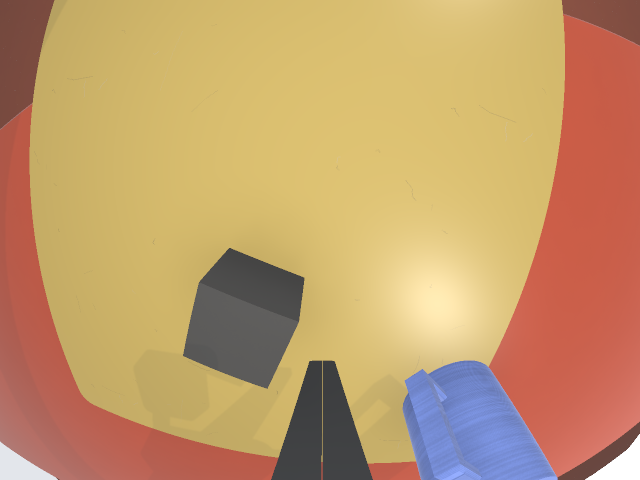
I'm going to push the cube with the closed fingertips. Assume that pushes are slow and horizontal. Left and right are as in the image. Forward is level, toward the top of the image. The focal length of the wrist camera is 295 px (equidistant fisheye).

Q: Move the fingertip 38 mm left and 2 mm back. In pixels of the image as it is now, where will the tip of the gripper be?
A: (239, 363)

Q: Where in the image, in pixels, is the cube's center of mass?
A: (245, 316)

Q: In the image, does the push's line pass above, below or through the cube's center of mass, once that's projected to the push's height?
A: Below it

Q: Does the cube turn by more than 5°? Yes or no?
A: Yes

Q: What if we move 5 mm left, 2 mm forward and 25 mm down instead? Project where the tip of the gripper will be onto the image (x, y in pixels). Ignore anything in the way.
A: (311, 328)

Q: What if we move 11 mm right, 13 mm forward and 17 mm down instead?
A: (345, 320)
